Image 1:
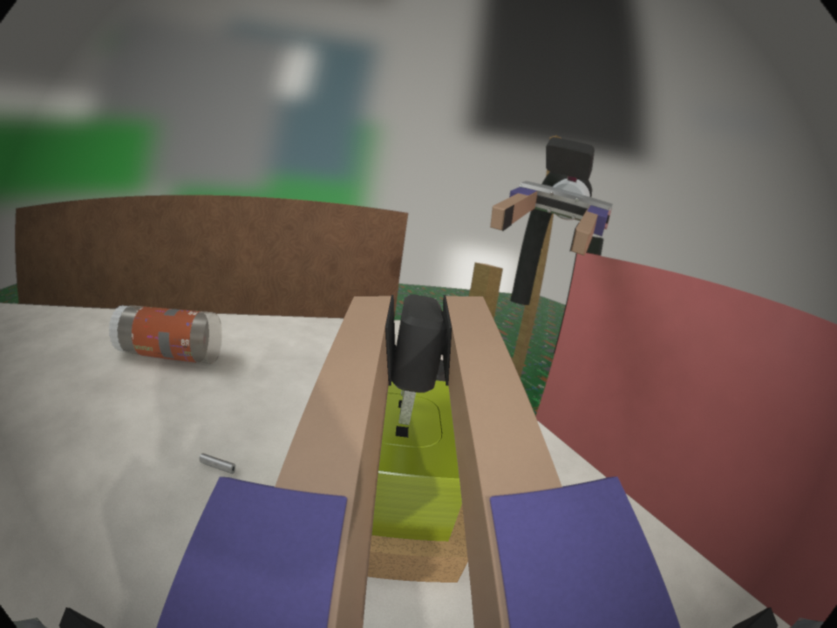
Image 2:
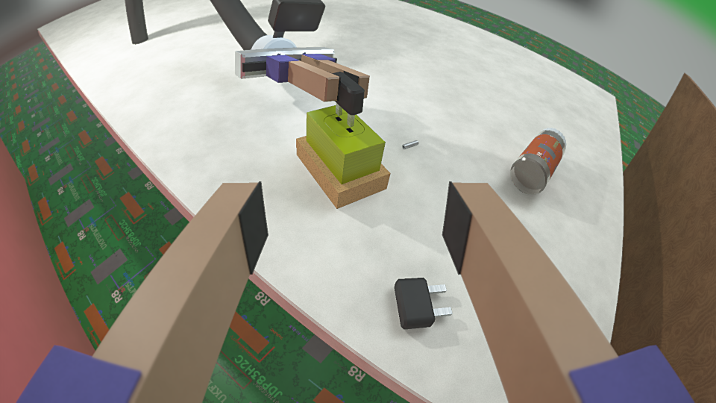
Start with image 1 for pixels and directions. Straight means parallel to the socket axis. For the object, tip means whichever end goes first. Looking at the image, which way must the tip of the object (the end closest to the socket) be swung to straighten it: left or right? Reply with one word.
right
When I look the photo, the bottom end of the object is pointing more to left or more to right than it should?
left
